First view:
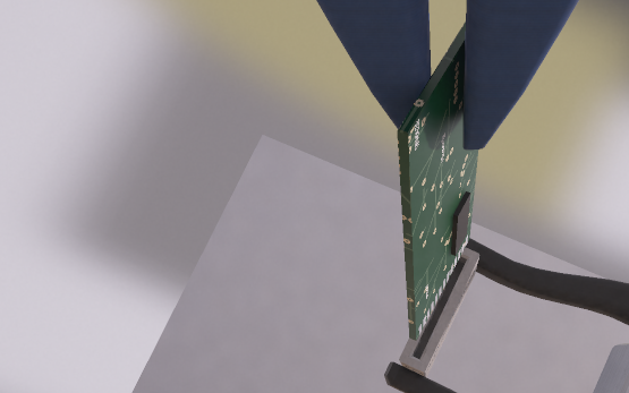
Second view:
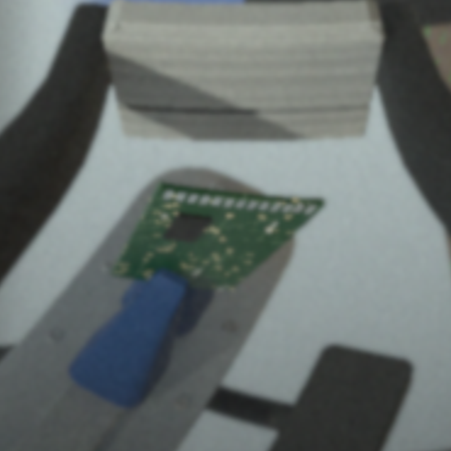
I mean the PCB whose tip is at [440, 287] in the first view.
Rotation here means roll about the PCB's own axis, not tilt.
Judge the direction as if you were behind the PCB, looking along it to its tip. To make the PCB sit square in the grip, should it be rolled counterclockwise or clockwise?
counterclockwise
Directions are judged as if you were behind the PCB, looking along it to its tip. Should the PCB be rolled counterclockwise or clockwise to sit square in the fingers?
counterclockwise
